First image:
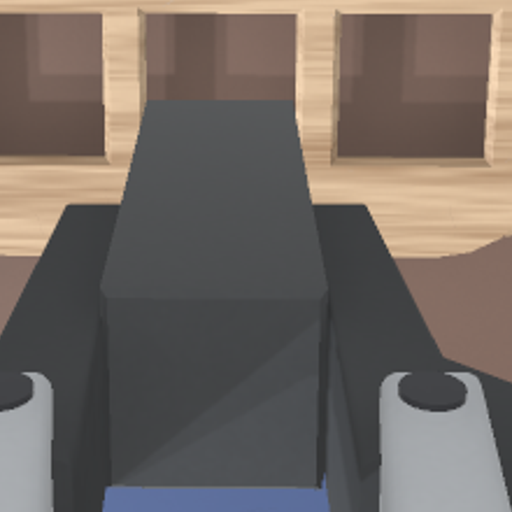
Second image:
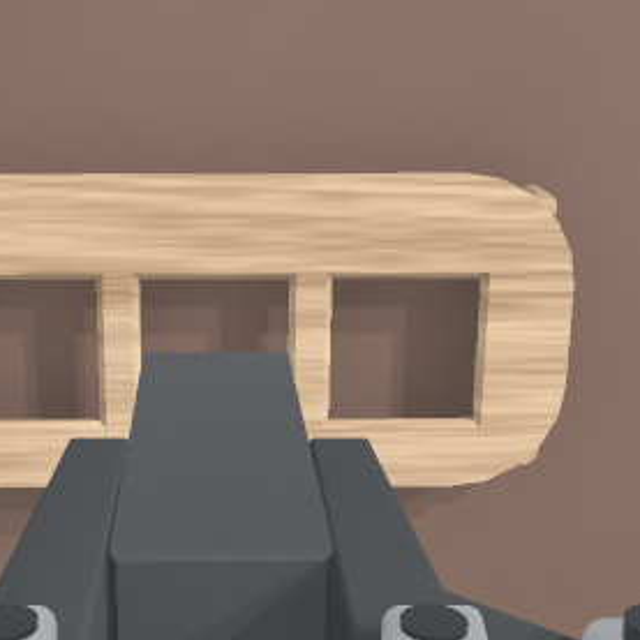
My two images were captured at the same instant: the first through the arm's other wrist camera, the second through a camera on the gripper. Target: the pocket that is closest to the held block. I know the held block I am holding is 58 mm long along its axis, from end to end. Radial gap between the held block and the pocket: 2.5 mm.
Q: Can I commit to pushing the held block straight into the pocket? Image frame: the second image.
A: Yes. It's lined up and straight, so push it straight in.
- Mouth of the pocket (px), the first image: [221, 88]
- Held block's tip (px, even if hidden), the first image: [219, 167]
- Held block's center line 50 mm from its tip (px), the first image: [214, 351]
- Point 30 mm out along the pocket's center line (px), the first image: [219, 148]
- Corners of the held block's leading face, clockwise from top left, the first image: [152, 103], [287, 103], [285, 230], [153, 229]
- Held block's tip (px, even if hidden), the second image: [215, 418]
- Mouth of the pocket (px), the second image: [214, 352]
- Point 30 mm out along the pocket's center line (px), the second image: [215, 417]
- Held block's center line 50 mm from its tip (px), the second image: [220, 610]
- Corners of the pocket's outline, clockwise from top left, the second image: [138, 280], [289, 280], [287, 422], [141, 422]
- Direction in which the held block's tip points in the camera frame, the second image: [-0.01, -0.26, 0.96]
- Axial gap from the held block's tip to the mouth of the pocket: 34 mm
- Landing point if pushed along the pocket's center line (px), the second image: [213, 344]
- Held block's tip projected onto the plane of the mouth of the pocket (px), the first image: [221, 96]
